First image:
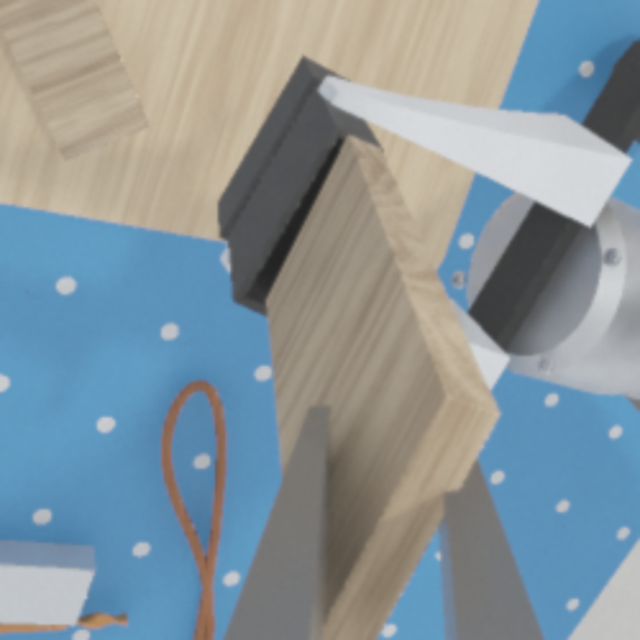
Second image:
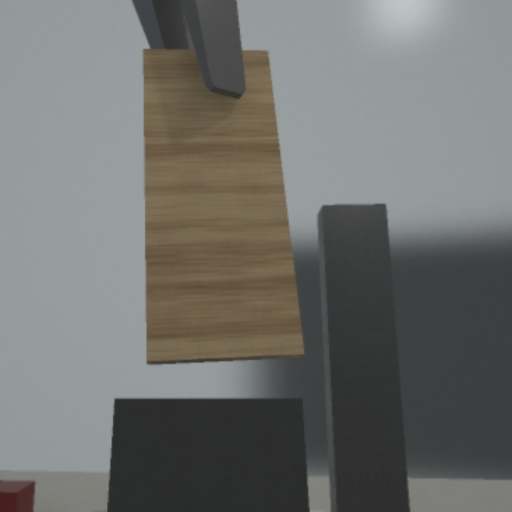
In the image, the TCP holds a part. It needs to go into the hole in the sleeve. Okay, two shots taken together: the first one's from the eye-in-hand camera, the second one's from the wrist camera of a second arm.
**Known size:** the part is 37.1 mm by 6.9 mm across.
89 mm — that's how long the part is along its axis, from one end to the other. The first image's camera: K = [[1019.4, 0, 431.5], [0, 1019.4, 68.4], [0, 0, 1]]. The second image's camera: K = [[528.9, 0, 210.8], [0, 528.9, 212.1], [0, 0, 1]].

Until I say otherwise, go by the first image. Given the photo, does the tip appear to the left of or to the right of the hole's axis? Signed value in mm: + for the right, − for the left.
+3
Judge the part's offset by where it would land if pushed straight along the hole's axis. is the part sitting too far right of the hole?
yes
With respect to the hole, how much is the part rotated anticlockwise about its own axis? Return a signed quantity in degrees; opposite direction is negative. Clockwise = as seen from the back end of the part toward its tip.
+5
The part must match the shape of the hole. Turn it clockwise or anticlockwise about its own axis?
Clockwise
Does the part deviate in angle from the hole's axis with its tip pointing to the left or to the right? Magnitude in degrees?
2° right
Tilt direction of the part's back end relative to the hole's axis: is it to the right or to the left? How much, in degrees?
2° left
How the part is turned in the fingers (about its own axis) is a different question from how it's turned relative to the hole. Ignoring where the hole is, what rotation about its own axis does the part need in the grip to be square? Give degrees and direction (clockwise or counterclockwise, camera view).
26° counterclockwise
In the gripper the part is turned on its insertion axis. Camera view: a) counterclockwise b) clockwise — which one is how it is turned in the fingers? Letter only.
b
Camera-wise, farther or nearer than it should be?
Nearer
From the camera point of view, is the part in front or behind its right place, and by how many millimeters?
In front, 3 mm
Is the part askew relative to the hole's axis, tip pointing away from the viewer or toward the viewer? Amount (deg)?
3° toward
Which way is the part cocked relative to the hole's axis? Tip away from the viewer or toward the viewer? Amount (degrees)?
3° toward
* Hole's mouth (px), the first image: (308, 226)
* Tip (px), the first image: (323, 224)
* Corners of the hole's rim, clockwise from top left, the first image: (339, 137), (371, 154), (278, 313), (245, 297)
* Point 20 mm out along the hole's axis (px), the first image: (319, 264)
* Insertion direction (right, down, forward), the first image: [-0.22, -0.20, 0.95]
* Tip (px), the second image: (225, 359)
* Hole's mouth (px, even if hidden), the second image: (208, 399)
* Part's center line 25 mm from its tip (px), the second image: (218, 259)
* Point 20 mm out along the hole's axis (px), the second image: (208, 313)
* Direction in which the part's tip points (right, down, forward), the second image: [0.06, 0.93, -0.37]
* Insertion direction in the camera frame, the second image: [0.00, 0.92, -0.38]
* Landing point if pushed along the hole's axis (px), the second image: (225, 399)
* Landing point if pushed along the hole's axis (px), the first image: (317, 209)
